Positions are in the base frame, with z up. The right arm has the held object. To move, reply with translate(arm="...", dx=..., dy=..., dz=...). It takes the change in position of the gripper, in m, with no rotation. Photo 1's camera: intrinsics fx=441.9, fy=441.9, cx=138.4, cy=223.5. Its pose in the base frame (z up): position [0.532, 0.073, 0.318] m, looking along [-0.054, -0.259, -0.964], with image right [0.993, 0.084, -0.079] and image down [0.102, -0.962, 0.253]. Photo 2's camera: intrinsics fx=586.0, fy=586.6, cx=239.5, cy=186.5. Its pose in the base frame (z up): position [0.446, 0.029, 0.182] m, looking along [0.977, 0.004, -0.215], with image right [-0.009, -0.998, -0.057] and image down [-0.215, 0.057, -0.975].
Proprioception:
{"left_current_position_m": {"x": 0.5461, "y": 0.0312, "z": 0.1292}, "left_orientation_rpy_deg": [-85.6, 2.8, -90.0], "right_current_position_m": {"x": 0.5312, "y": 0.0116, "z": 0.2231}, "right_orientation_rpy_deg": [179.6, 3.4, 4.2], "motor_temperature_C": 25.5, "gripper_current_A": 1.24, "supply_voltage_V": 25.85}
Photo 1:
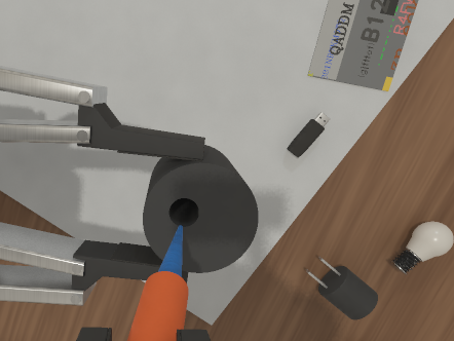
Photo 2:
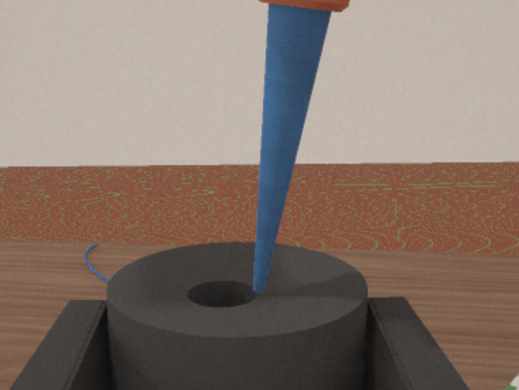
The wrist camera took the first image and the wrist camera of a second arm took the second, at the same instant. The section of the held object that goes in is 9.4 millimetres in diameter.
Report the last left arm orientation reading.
[-85.6, 2.8, -90.0]

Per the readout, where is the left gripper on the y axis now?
0.0312

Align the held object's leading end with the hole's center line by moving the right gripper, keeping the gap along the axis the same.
translate(arm="right", dx=0.0008, dy=0.0061, dz=0.0003)

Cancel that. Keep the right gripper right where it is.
translate(arm="right", dx=0.0000, dy=0.0000, dz=0.0000)
